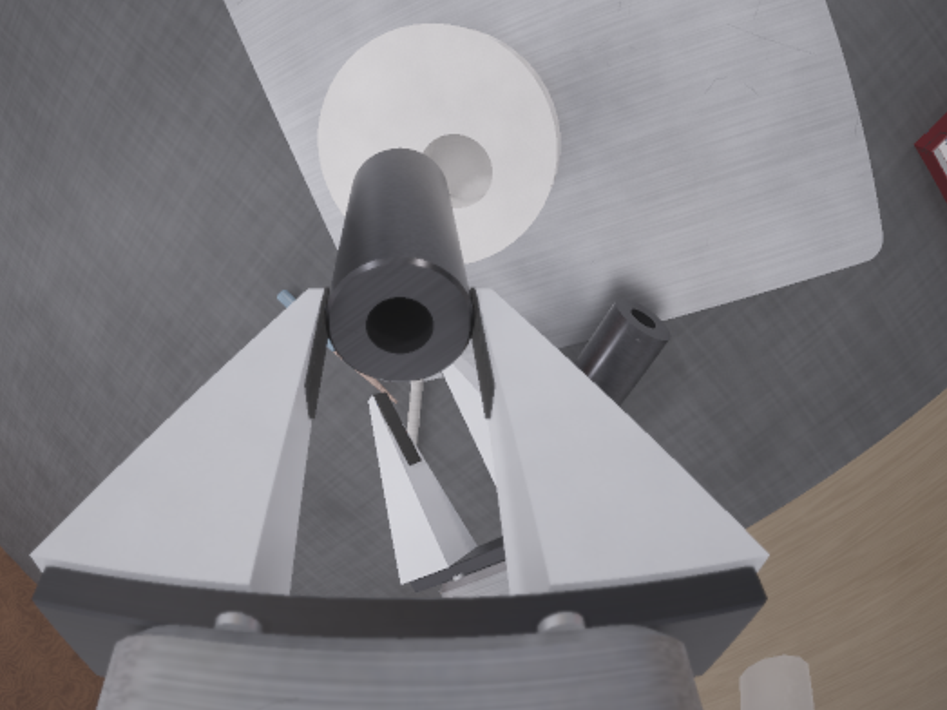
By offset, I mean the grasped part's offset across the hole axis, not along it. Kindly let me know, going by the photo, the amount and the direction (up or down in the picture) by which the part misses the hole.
Up, 6.5 mm
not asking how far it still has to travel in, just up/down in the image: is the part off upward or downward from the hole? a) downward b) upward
b
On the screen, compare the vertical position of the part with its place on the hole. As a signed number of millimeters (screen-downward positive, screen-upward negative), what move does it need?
+6.5 mm
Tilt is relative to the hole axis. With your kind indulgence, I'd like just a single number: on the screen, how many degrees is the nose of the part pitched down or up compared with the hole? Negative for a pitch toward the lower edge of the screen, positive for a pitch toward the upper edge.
+7°
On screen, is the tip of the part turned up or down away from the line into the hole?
up
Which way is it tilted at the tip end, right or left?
left
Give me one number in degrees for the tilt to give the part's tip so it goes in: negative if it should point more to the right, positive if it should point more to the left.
-19°
